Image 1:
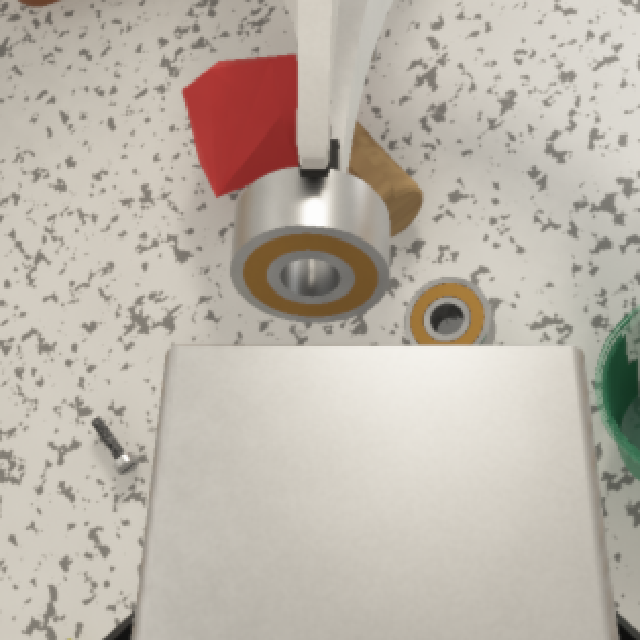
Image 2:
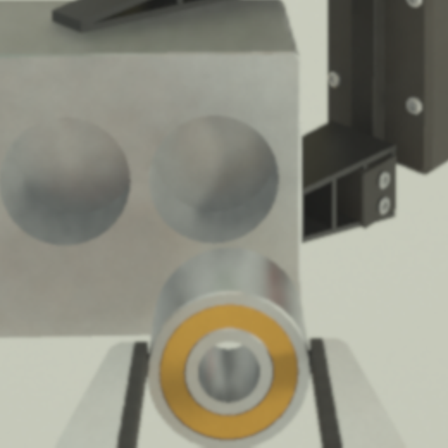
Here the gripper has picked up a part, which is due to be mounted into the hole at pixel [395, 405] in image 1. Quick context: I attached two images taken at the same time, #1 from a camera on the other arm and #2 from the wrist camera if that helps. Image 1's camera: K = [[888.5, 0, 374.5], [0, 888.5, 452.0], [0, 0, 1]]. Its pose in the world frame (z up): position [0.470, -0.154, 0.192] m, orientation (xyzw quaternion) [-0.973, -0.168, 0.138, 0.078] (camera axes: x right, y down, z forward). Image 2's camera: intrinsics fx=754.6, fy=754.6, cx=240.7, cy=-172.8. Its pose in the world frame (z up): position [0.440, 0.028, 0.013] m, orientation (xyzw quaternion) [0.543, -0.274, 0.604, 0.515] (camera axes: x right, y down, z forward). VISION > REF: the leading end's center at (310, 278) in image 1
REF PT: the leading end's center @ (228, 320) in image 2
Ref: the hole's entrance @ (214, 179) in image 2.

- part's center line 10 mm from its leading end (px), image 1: (312, 229)
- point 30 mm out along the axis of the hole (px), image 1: (394, 249)
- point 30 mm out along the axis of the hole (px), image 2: (210, 273)
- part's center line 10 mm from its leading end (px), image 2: (228, 364)
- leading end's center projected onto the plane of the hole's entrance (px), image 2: (228, 245)
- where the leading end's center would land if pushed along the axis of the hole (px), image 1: (306, 396)
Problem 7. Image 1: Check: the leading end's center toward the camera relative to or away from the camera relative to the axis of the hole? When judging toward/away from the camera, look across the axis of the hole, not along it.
toward
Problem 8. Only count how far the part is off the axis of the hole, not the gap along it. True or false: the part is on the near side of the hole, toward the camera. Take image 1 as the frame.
True
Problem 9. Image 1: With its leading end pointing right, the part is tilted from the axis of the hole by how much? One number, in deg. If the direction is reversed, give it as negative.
0
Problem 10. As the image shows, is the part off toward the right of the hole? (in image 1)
No
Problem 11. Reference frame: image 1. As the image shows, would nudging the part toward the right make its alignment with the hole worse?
No
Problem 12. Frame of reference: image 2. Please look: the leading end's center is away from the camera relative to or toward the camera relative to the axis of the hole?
away
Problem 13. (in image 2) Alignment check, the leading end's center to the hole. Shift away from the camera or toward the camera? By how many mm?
toward, 13.6 mm
